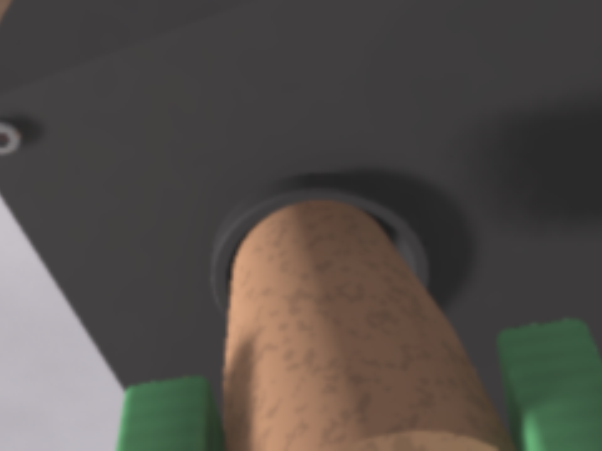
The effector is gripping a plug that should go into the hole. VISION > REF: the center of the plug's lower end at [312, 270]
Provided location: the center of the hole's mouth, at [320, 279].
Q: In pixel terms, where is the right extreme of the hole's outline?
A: [416, 273]
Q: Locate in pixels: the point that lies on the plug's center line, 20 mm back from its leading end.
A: [351, 412]
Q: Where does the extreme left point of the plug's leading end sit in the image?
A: [233, 284]
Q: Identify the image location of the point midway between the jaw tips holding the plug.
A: [365, 423]
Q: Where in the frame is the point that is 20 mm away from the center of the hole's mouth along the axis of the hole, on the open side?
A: [333, 418]
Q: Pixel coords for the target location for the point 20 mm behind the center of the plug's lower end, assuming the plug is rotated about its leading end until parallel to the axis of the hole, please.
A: [325, 429]
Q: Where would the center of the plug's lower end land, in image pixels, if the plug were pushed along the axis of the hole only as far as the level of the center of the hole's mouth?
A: [308, 211]
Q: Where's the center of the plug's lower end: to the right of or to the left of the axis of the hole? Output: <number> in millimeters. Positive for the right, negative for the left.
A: -0.9
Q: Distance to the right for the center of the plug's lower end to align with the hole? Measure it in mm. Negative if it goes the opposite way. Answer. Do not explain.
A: 0.9
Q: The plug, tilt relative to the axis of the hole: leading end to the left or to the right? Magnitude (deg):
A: Left, 8°
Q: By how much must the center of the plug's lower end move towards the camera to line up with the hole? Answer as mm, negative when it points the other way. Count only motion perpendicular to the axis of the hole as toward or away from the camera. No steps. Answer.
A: -11.8
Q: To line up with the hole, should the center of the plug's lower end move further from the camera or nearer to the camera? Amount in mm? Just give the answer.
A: Further, 11.8 mm
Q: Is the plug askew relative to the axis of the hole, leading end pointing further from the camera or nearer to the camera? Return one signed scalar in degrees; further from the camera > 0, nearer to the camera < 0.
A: 5
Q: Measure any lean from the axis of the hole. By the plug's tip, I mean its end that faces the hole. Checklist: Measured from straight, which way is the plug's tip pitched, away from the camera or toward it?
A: The tip is pitched 5° away from the camera.
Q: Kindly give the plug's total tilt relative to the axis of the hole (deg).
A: 9°
